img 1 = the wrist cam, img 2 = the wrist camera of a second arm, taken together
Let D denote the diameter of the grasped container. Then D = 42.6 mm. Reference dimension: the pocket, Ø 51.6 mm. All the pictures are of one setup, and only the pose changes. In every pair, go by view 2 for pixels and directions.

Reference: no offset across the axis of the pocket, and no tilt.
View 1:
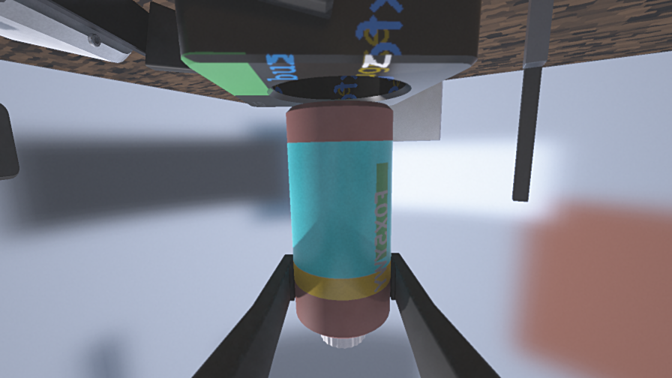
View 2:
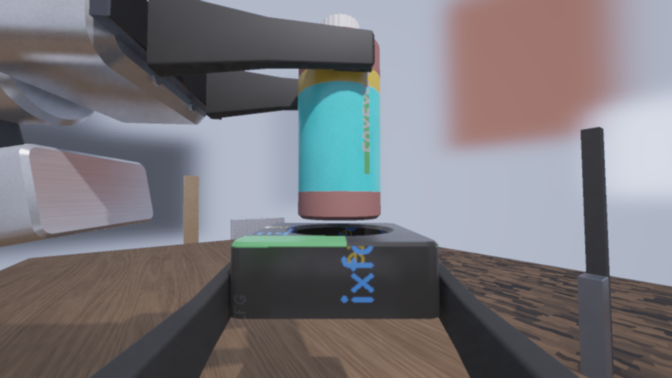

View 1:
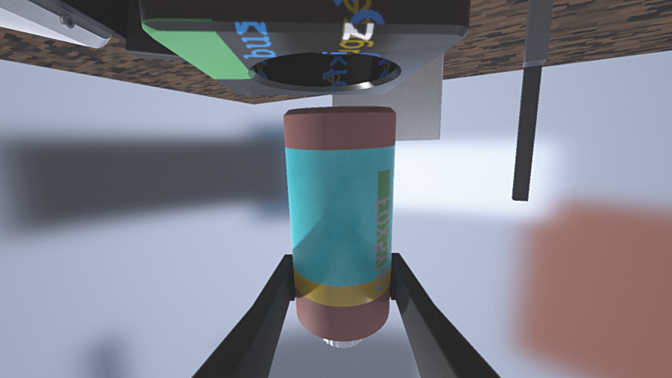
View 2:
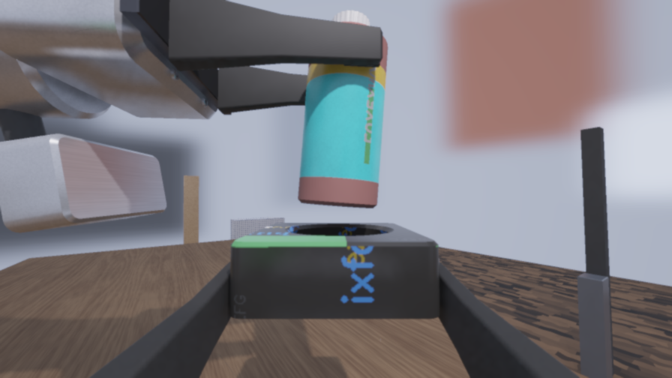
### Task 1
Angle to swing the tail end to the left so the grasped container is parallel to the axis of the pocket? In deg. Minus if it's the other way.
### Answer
4

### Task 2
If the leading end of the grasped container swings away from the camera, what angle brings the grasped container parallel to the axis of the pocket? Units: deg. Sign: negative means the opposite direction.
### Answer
0

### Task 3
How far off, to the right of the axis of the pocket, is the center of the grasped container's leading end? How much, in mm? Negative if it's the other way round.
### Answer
-1

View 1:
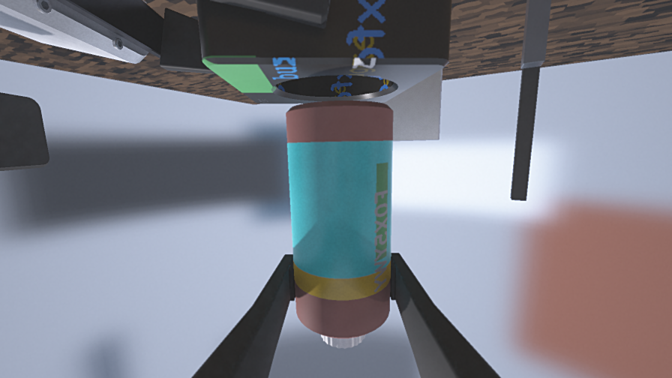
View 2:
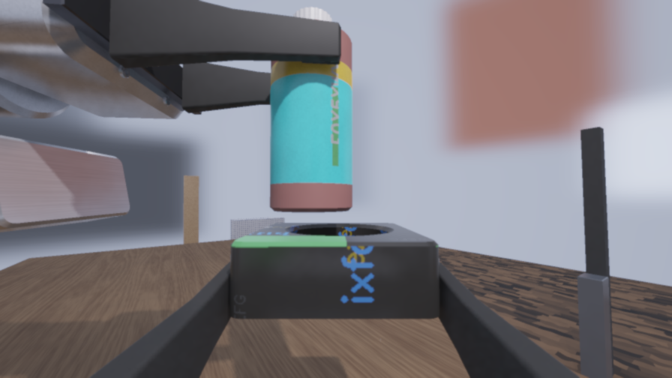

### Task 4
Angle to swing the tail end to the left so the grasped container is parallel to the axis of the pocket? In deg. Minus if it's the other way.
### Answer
0

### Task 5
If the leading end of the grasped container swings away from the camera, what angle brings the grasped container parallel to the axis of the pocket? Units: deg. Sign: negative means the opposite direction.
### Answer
0

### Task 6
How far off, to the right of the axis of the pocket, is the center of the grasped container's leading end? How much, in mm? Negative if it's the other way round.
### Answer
-14

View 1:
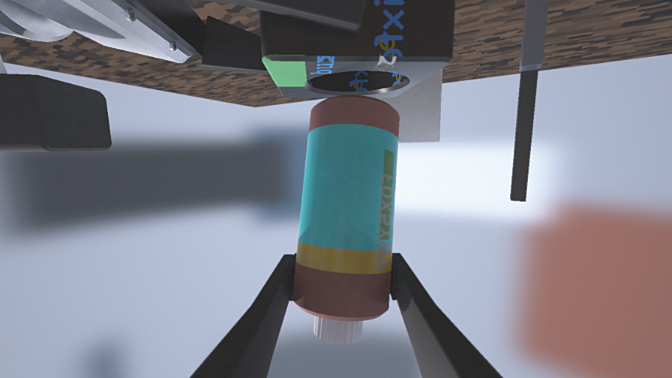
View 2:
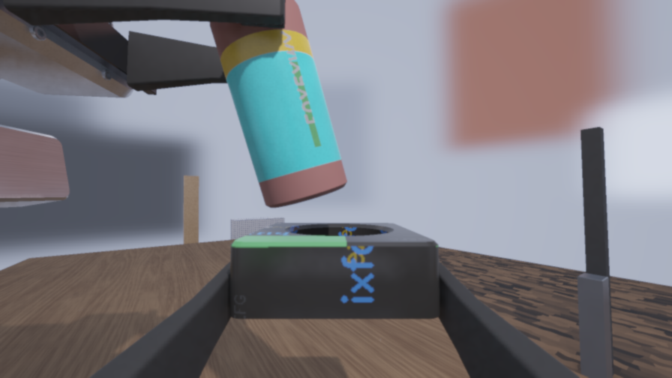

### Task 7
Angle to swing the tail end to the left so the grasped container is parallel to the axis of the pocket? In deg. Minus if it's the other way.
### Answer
-16

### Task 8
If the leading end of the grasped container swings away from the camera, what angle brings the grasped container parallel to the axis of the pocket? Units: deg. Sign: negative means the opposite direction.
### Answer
-7

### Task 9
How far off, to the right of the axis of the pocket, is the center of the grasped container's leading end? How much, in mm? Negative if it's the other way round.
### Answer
-16

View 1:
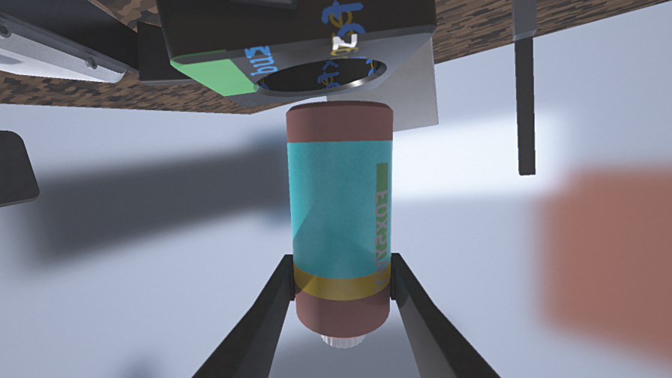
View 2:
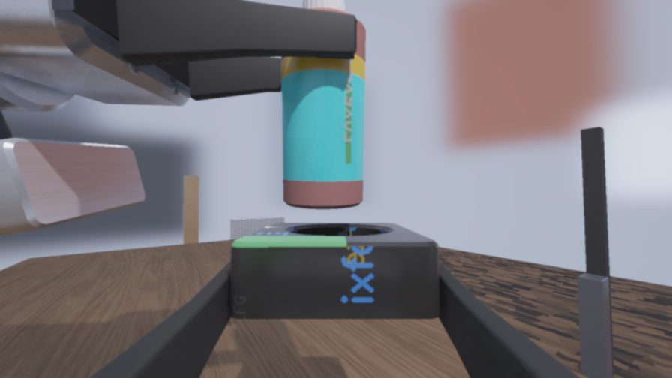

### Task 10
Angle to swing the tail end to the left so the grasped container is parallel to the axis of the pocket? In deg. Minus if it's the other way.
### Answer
0

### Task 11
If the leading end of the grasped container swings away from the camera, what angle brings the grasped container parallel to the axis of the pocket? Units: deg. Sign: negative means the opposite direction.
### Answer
-7

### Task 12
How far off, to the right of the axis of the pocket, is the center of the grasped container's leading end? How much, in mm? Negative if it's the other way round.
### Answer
-8

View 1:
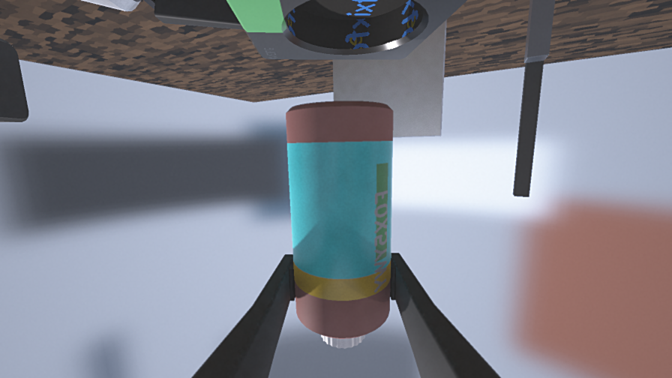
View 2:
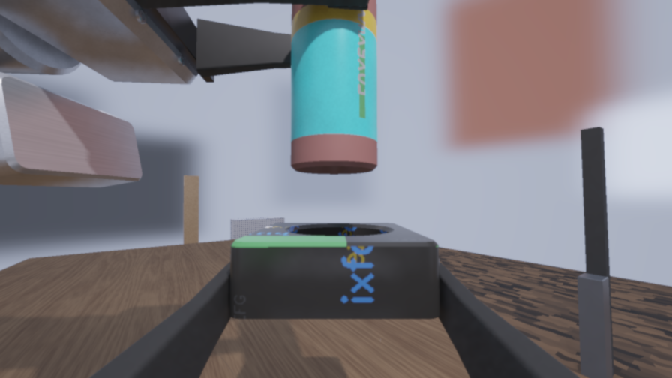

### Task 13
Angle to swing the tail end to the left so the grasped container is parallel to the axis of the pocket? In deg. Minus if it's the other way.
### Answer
0

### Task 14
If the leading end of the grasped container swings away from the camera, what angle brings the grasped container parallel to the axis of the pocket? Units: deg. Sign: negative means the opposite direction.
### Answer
0

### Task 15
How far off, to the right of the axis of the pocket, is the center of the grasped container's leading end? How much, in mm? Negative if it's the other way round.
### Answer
-3
